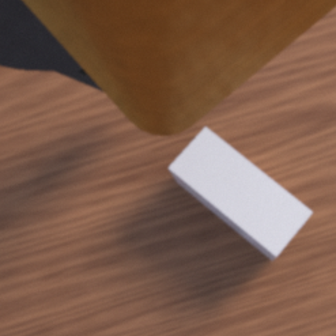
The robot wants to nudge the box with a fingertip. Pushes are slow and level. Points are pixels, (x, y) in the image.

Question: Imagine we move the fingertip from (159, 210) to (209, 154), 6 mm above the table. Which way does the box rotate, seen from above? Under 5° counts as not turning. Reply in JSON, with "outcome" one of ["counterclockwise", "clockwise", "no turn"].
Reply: {"outcome": "clockwise"}
